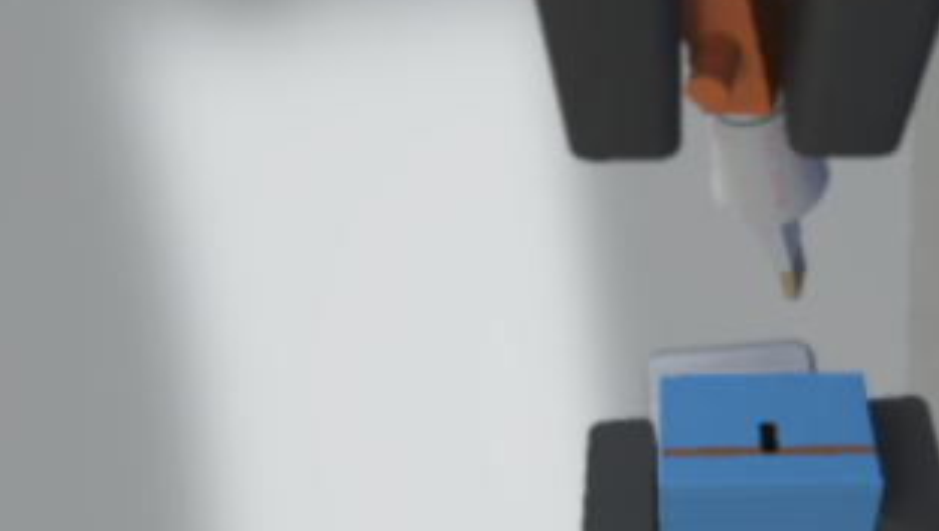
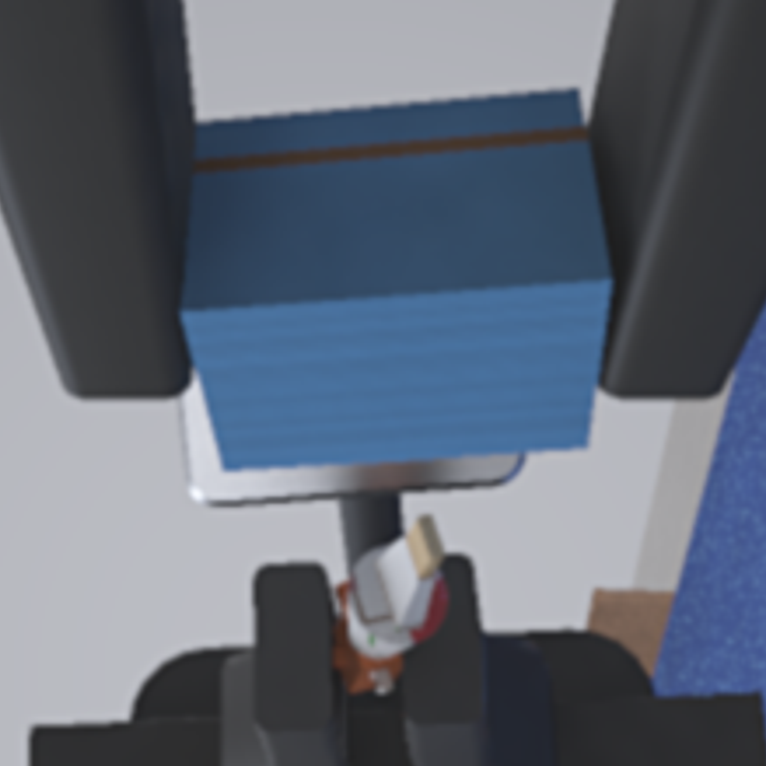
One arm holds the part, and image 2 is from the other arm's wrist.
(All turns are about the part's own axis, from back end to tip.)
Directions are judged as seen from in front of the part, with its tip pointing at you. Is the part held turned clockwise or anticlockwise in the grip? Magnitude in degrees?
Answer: 15 degrees anticlockwise
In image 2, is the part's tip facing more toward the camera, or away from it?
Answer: toward
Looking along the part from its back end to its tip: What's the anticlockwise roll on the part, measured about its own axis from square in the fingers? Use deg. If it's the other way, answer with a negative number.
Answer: -15
